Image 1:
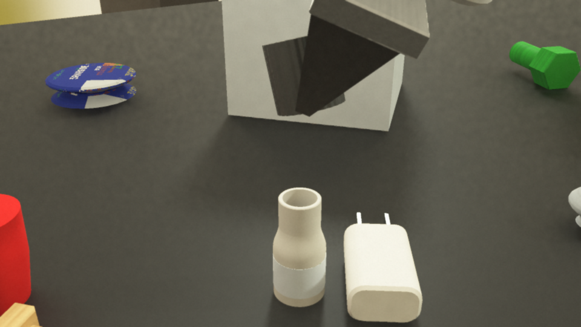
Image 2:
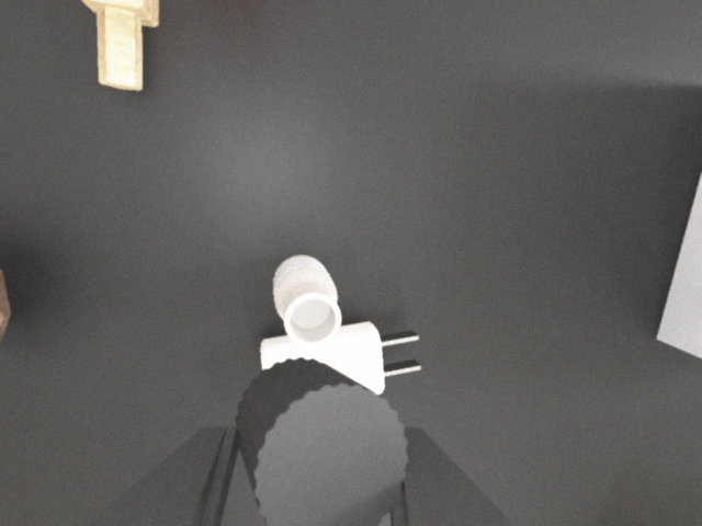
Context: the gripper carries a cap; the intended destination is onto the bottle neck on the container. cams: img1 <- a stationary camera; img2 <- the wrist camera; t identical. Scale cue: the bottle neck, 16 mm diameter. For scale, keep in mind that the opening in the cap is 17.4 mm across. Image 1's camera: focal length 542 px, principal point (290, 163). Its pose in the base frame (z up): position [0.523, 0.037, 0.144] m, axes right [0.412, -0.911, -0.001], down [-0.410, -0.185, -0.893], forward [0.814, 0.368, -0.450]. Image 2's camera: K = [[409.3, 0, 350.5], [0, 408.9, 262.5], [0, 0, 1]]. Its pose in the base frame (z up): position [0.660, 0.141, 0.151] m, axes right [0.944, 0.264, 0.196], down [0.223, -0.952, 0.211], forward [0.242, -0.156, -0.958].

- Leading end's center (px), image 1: (311, 107)
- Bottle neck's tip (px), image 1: (299, 197)
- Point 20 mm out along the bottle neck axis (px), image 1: (300, 148)
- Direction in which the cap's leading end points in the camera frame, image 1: [0.21, 0.95, 0.23]
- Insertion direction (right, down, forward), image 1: [0.00, 0.89, 0.45]
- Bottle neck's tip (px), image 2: (313, 320)
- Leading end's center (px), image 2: (296, 416)
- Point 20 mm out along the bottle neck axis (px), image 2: (322, 350)
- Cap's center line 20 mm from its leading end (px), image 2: (330, 459)
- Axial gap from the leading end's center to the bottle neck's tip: 38.5 mm
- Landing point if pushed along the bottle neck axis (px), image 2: (286, 337)
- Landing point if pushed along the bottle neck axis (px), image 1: (309, 209)
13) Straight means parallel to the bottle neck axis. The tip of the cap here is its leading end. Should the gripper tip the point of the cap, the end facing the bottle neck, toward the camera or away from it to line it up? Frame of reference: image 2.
Toward the camera
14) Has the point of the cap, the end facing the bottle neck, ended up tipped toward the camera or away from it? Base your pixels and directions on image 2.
Away from it
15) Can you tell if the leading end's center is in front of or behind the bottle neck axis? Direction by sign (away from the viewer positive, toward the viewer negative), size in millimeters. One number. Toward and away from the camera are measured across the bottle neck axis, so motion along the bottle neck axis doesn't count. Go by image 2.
3.2
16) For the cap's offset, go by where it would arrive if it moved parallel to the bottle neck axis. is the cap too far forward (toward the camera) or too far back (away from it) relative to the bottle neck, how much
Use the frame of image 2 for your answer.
too far back, 3.2 mm
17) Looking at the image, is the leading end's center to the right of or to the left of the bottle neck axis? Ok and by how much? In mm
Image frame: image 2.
Left, 8.1 mm
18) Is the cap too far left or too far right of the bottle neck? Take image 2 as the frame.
left
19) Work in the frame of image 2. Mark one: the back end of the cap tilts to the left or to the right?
right
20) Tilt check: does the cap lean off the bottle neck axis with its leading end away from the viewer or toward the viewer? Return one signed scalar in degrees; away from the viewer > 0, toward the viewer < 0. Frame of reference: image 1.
-13
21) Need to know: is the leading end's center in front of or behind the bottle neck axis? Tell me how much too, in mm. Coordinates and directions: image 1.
In front, 7.9 mm
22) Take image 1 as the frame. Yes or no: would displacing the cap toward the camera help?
No
